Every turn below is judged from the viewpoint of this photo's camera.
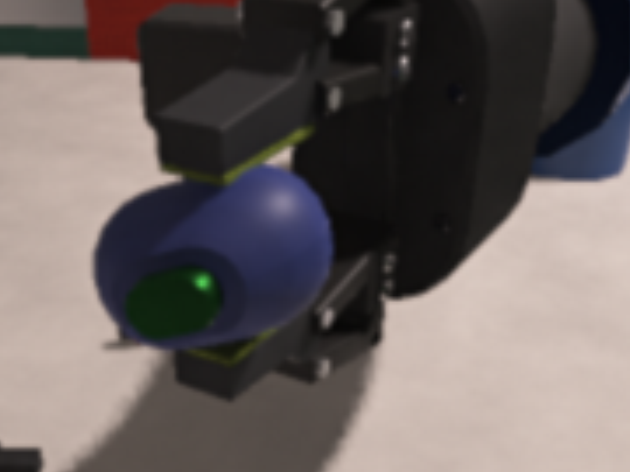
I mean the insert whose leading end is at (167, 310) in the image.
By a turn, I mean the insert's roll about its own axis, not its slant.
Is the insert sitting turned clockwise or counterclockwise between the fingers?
Counterclockwise
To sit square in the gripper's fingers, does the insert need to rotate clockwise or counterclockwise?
Clockwise
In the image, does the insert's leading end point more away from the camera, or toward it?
Toward
